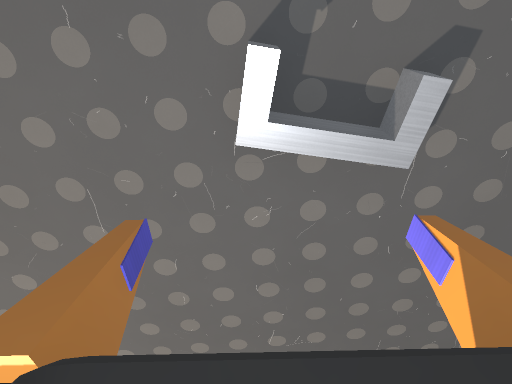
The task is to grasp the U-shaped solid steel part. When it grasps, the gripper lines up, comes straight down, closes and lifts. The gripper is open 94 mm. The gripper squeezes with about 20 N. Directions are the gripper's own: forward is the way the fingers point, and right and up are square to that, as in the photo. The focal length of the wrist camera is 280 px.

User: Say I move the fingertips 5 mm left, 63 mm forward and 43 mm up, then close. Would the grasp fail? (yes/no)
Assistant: no

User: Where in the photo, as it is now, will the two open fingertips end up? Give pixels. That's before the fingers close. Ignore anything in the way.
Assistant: [161, 72] and [360, 70]
